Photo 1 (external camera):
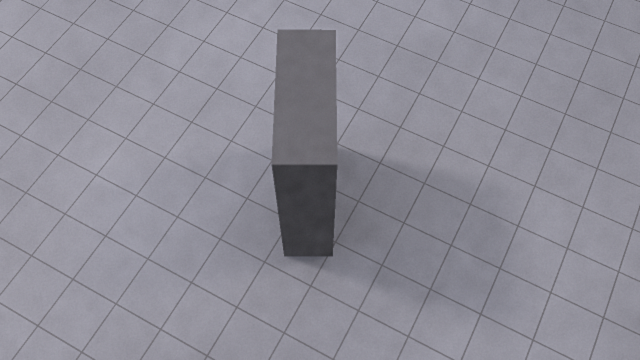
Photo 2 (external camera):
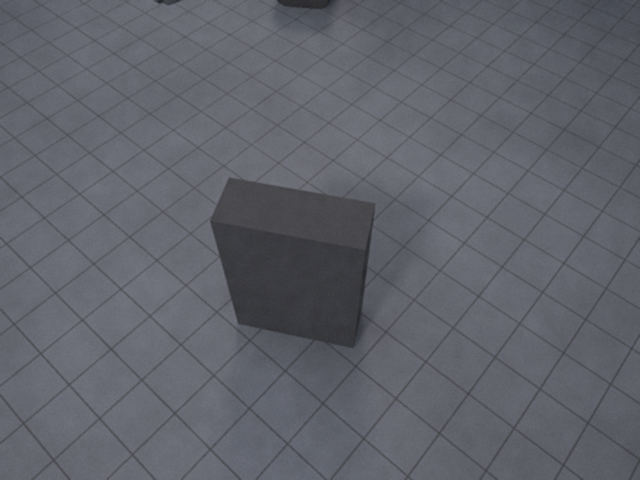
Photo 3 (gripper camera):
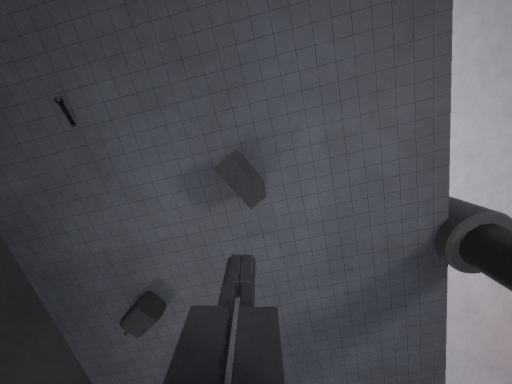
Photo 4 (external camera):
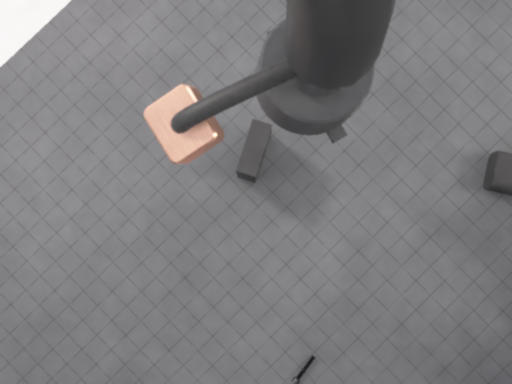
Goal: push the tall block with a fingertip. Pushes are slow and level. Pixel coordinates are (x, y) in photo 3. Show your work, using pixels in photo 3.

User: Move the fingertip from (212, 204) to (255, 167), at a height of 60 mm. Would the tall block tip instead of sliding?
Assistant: Center of mass: (243, 175)
The push is 60 mm up, and the edge of the base is 10 mm past the center of mass.
Tipping takes table friction over about 0.2, and most tables have more.
Answer: Yes
